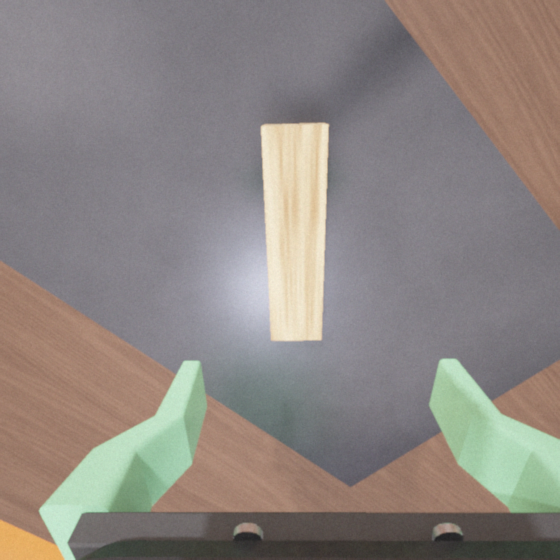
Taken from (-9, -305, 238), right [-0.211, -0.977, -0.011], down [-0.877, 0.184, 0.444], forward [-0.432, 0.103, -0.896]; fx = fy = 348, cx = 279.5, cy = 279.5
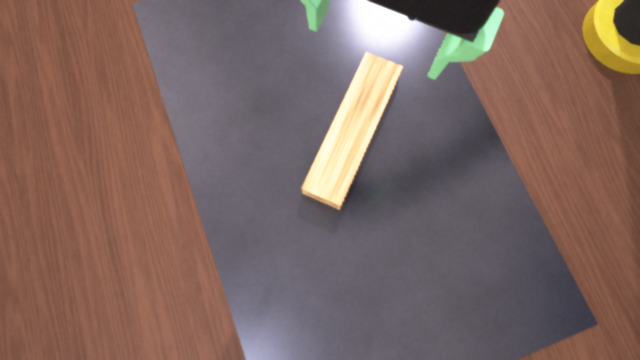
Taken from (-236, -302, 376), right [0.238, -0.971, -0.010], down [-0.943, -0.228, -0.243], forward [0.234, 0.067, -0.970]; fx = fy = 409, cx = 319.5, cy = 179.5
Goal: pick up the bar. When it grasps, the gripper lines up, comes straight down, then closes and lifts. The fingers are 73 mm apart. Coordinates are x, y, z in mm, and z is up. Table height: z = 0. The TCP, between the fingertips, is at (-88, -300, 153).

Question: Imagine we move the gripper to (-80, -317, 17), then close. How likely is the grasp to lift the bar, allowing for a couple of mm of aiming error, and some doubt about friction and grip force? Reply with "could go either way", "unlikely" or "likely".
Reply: could go either way

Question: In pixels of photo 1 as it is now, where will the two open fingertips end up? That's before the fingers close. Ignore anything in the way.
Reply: (269, 222) and (381, 221)

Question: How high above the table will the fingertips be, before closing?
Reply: 17 mm

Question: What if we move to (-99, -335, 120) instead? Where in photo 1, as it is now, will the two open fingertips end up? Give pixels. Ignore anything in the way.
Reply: (311, 333) and (492, 332)

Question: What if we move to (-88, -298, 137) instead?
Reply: (207, 354) and (411, 353)

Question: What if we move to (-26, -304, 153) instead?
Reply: (142, 192) and (446, 187)

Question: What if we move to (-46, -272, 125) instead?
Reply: (108, 248) and (318, 246)
